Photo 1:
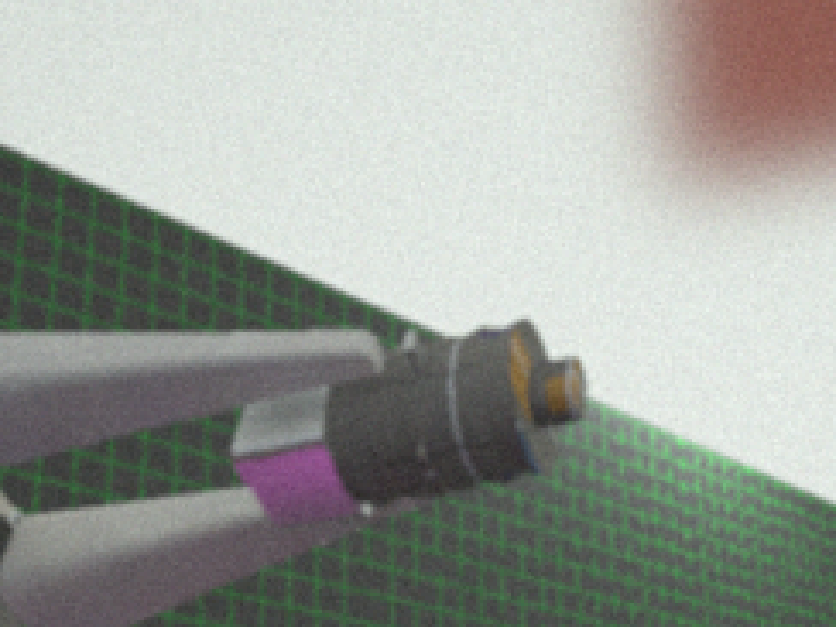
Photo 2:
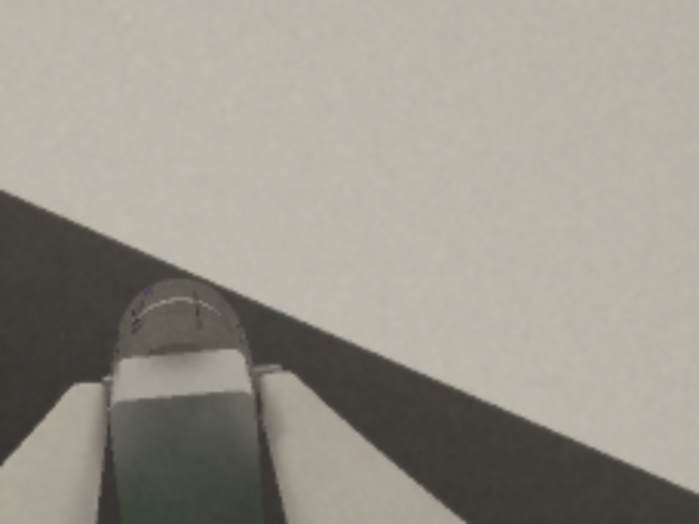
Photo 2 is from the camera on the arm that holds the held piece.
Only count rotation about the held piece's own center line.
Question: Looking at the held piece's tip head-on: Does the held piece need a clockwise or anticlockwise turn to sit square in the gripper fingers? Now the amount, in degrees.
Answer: anticlockwise, 2°
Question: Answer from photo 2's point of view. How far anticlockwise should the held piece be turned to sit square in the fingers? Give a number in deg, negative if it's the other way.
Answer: -2
